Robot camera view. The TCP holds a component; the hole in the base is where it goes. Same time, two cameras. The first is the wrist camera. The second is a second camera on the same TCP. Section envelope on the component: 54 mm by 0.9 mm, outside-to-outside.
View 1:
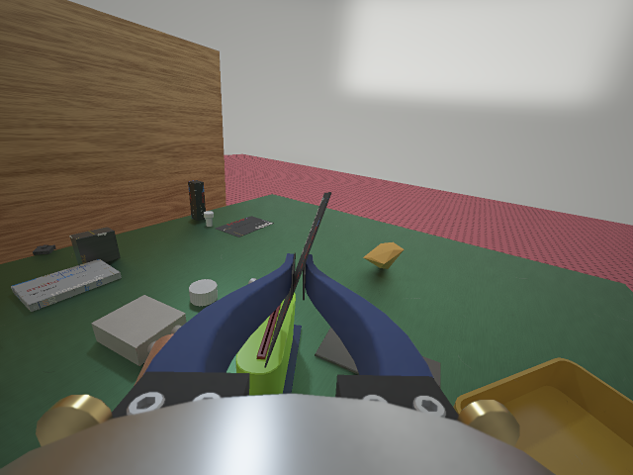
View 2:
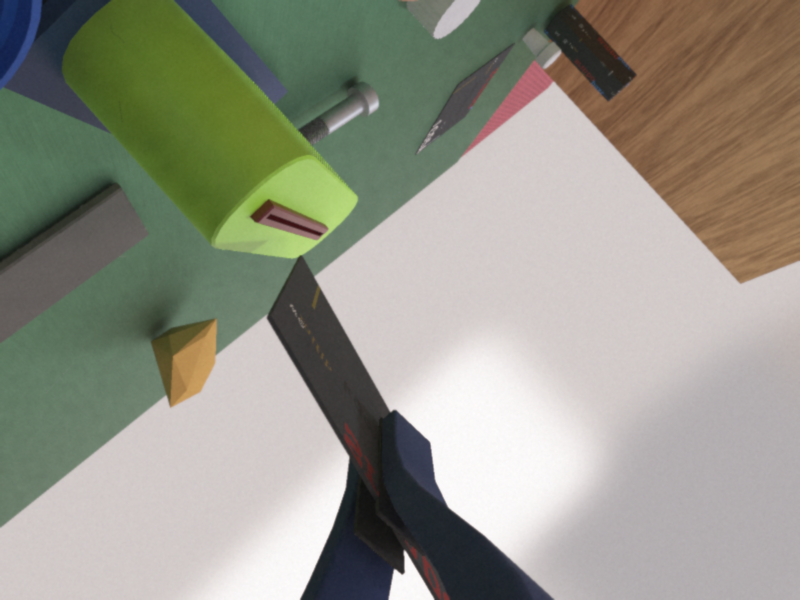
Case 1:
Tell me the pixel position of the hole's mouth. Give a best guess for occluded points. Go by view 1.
(271, 321)

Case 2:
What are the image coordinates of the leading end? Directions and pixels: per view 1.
(273, 337)

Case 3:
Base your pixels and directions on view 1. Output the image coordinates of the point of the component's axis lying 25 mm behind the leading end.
(288, 297)

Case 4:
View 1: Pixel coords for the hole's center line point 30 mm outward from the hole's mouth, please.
(272, 283)

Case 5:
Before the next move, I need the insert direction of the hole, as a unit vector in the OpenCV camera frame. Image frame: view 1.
[-0.09, 0.92, 0.39]

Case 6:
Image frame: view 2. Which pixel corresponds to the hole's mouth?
(299, 227)

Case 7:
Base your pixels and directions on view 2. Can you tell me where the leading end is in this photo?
(287, 279)

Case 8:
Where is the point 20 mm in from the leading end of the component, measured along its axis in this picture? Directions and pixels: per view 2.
(335, 362)

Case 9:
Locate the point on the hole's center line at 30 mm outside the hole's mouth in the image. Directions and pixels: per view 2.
(384, 321)

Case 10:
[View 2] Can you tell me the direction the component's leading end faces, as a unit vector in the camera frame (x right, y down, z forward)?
[-0.46, -0.86, -0.24]

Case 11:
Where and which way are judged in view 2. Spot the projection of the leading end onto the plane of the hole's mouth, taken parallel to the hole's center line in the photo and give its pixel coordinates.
(249, 237)

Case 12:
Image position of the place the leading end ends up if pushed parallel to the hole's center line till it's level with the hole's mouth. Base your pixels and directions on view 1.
(272, 352)

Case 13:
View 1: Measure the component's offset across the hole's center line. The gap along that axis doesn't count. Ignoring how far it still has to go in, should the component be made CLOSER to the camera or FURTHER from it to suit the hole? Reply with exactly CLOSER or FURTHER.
FURTHER

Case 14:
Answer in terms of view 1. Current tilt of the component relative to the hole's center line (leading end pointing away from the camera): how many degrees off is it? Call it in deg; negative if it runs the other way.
-11.9

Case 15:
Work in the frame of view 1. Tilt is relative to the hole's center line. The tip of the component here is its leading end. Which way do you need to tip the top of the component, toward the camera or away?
toward

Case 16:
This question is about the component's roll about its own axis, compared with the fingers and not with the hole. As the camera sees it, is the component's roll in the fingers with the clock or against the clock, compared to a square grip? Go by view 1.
with the clock

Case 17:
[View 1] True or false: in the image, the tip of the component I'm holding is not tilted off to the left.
False

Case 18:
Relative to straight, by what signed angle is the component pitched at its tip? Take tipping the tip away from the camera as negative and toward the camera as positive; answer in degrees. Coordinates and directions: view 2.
+16.8°

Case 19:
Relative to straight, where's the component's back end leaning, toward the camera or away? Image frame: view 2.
It's leaning away from the camera.
